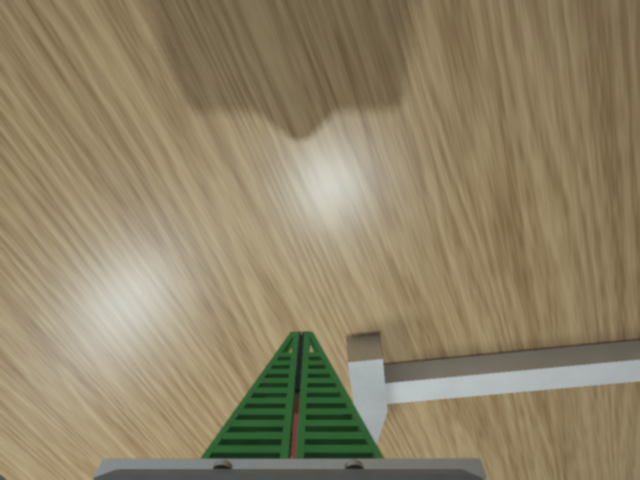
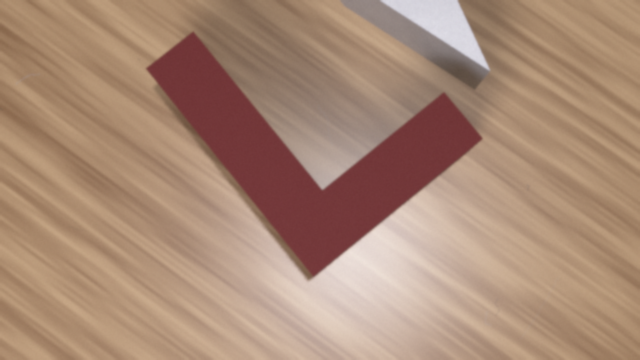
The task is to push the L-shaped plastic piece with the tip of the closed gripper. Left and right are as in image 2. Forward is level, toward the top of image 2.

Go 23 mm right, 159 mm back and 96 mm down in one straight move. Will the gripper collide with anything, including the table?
No
